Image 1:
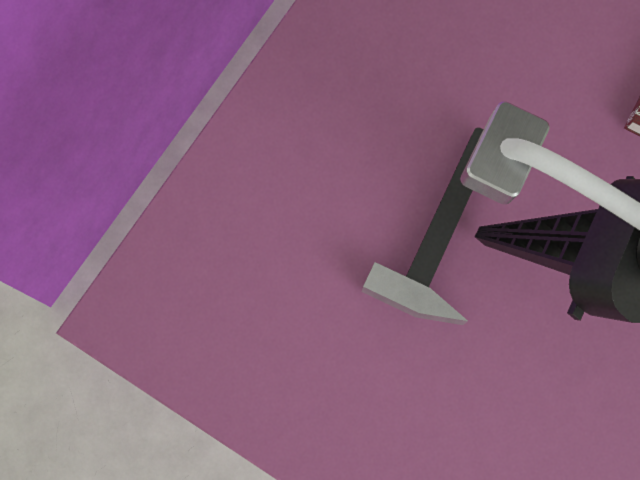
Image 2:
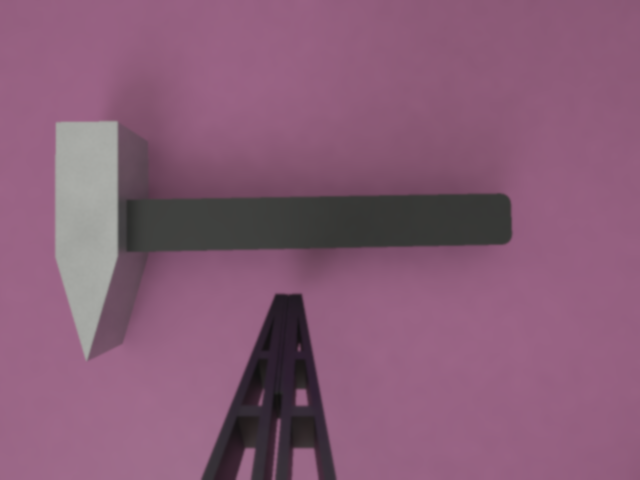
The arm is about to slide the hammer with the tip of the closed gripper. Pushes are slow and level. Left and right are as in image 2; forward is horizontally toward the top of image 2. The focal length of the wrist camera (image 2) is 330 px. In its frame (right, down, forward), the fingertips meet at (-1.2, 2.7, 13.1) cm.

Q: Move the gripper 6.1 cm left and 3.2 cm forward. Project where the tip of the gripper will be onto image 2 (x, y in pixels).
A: (136, 226)

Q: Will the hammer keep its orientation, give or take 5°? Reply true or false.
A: false
